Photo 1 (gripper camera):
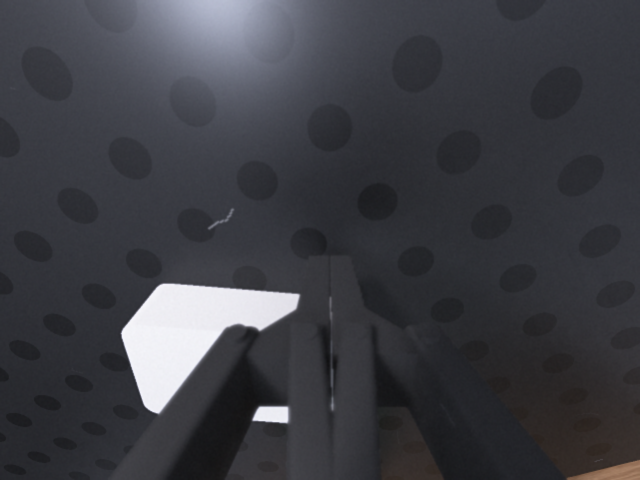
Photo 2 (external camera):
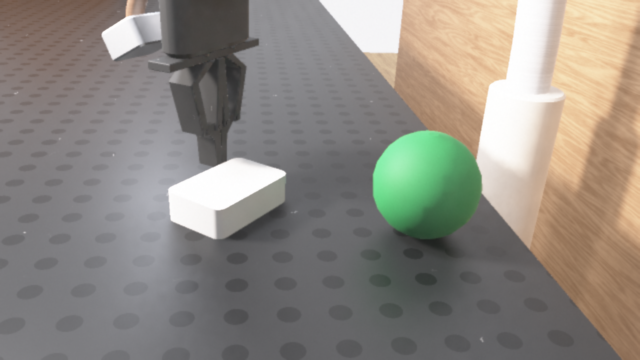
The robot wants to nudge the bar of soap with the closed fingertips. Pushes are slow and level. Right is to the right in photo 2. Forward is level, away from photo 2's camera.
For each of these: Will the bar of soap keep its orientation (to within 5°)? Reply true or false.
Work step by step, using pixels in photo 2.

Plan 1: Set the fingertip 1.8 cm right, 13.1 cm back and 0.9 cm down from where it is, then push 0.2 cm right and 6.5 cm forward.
Center of mass: (229, 195)
Path: (206, 262) to (226, 212)
The line of the push goes through the center of mass.
That leaves almost no lever to turn it.
Answer: true
